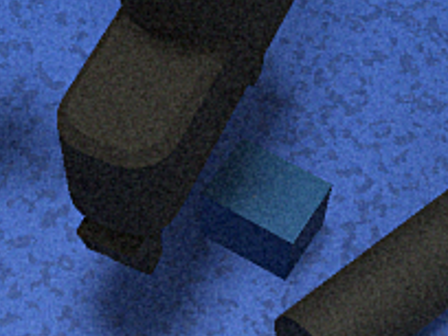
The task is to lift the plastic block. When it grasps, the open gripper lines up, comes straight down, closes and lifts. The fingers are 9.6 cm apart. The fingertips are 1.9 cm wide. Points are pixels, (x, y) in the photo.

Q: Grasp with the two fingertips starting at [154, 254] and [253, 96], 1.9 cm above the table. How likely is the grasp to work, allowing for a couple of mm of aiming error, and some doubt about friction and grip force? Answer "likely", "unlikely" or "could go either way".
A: could go either way
